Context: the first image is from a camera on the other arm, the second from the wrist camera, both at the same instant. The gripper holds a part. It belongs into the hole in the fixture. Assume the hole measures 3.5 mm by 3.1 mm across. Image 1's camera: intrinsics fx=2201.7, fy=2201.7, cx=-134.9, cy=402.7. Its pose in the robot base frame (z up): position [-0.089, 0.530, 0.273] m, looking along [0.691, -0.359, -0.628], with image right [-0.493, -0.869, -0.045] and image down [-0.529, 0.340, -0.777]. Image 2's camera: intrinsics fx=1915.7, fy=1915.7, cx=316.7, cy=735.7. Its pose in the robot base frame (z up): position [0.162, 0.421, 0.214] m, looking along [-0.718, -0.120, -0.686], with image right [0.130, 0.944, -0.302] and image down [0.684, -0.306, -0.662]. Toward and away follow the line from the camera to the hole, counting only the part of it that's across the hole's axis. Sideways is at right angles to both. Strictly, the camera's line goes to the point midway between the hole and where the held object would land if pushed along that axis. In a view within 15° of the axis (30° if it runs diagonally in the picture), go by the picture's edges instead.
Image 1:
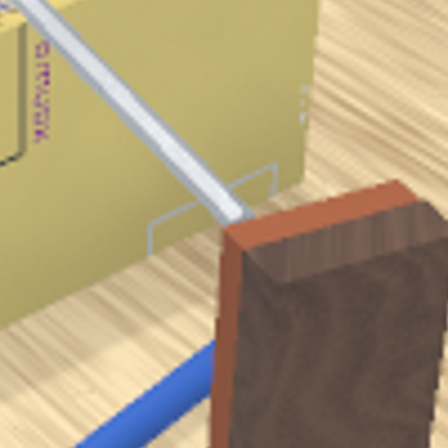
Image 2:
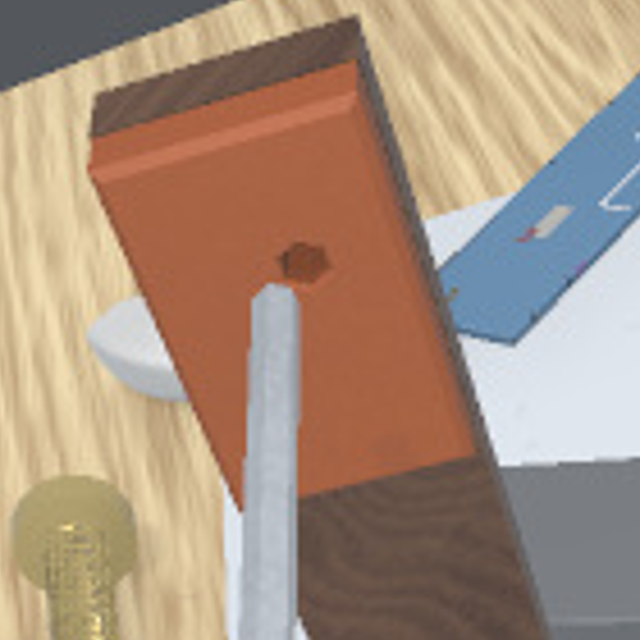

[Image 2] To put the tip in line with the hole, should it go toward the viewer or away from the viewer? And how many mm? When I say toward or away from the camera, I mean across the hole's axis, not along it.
3 mm away
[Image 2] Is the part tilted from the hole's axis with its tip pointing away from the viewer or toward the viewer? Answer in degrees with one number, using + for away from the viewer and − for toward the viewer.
0
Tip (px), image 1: (244, 225)
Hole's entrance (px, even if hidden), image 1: (277, 298)
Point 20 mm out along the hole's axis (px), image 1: (179, 195)
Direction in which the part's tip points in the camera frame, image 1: [0.37, 0.57, -0.73]
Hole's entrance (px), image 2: (304, 266)
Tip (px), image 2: (276, 301)
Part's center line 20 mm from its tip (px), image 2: (270, 496)
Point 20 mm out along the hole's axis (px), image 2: (303, 444)
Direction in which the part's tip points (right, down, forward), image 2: [0.00, -0.72, 0.69]
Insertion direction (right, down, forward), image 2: [0.00, -0.72, 0.69]
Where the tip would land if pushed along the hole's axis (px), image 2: (277, 232)
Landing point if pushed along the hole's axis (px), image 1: (287, 269)
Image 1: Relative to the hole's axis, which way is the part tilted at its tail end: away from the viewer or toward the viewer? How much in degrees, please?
0°
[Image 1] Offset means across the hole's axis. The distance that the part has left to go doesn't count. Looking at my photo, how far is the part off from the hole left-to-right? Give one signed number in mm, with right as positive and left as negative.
+3 mm
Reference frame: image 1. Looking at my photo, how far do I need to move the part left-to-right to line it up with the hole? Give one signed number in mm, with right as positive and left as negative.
-3 mm
